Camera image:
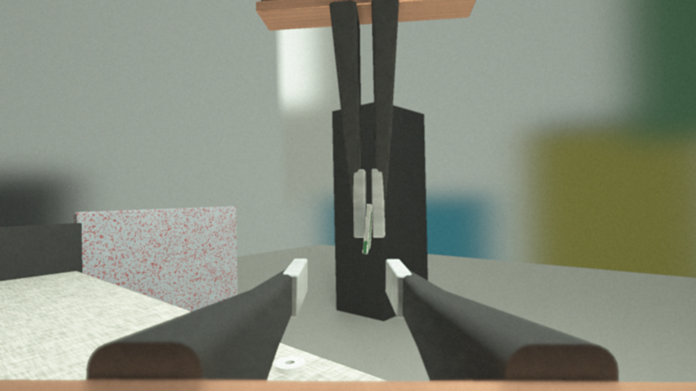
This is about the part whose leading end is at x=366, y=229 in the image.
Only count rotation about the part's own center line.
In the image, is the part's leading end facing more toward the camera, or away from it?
toward

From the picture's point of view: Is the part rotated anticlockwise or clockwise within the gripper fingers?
clockwise
